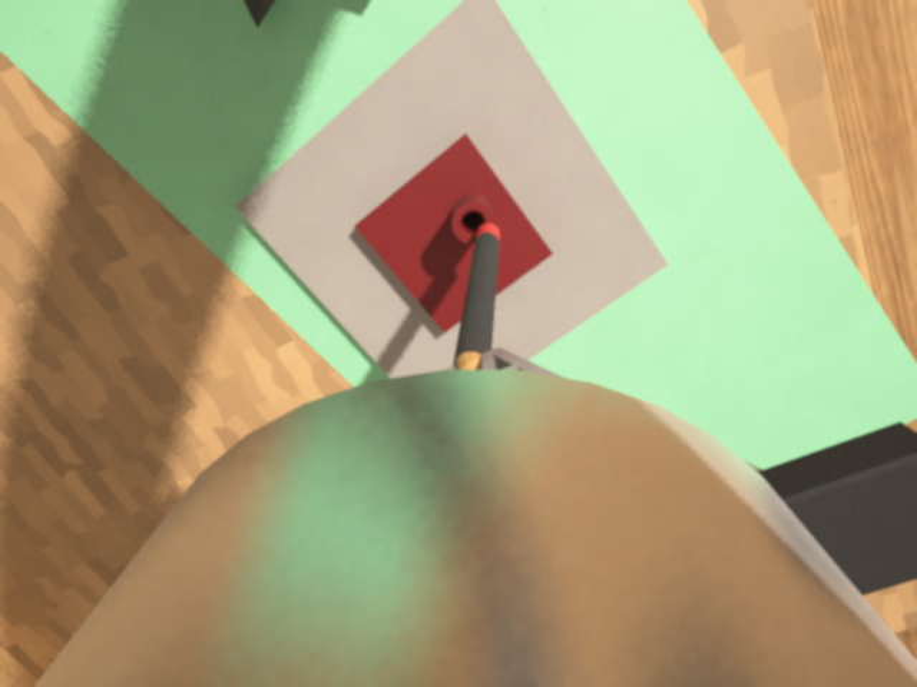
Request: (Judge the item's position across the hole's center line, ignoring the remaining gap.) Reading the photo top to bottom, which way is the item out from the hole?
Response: Toward the bottom
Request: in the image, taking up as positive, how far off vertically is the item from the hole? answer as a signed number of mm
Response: -4.0 mm
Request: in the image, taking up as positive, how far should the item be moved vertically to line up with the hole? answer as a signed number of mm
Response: +4.0 mm
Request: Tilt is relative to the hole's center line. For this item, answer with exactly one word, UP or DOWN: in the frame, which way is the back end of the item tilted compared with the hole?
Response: DOWN
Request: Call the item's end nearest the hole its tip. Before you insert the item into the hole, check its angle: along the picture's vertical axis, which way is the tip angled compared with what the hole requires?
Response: Up
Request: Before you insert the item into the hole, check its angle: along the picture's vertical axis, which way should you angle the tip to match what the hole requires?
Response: Down
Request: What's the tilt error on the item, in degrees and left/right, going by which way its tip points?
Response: 4° right
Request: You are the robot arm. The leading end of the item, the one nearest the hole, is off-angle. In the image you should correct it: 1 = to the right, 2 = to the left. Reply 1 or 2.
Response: 2
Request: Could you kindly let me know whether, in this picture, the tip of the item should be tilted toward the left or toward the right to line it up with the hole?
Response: The tip should be tilted toward the left.
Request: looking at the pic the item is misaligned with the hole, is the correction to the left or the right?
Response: to the left
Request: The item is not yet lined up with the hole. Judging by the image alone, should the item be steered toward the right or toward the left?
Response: Toward the left
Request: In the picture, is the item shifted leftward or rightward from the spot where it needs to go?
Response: It's shifted rightward.
